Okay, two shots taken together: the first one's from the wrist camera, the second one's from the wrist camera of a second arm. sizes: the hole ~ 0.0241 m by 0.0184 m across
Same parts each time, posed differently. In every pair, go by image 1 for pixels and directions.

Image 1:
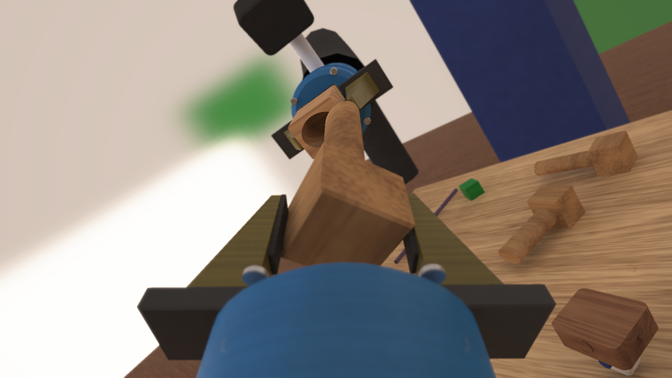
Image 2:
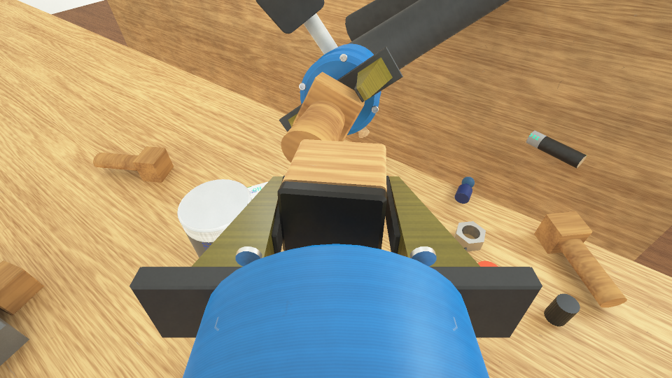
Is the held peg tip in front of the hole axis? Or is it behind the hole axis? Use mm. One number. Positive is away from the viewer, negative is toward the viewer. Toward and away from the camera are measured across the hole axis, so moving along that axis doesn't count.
-12.5

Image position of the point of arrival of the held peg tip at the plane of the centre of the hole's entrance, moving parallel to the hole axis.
(343, 112)

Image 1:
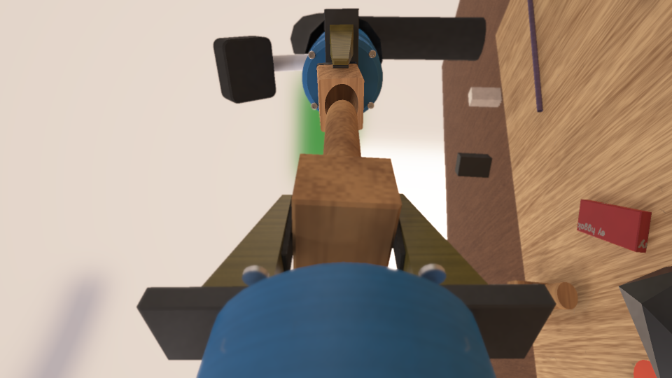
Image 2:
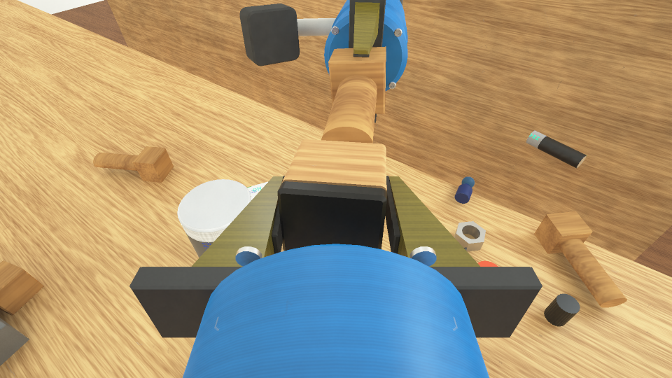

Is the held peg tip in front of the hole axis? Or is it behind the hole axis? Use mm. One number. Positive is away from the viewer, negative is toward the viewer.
-0.6

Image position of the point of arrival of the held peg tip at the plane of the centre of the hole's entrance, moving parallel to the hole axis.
(338, 105)

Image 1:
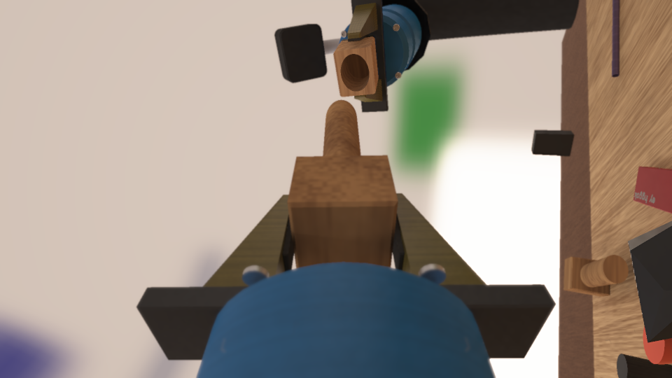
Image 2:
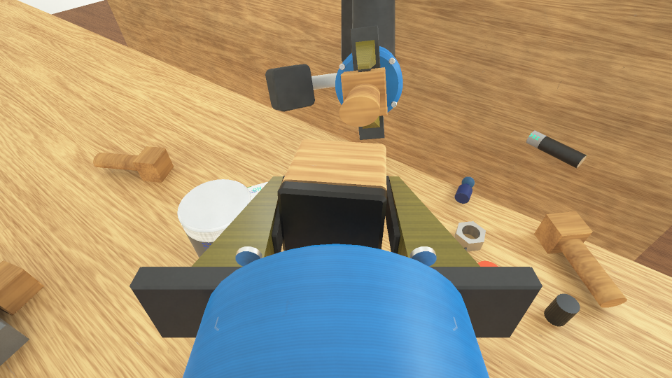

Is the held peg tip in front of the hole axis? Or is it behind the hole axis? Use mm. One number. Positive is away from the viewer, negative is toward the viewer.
1.8

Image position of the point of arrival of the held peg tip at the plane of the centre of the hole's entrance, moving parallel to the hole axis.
(357, 77)

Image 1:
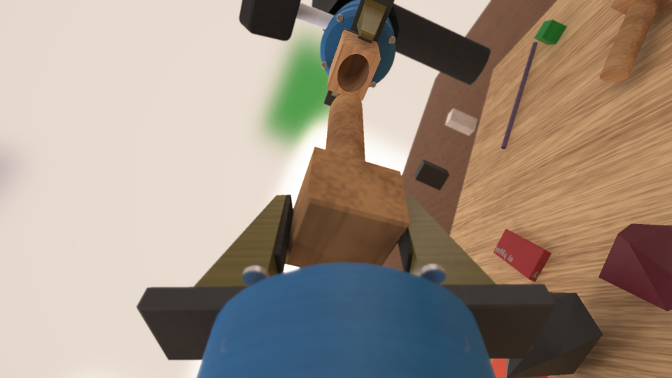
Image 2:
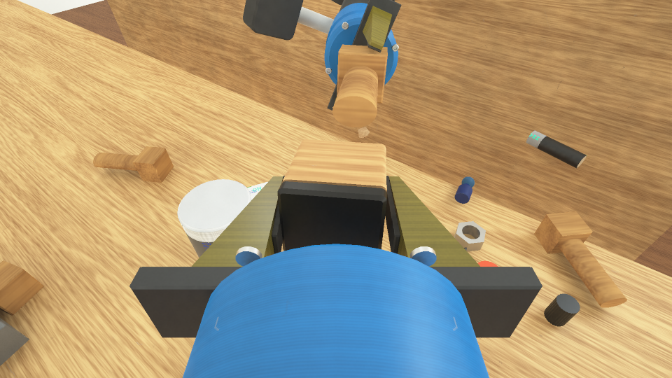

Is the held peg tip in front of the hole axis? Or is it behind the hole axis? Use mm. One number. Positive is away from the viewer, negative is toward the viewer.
-0.6

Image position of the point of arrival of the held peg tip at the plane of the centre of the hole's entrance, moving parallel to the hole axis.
(346, 72)
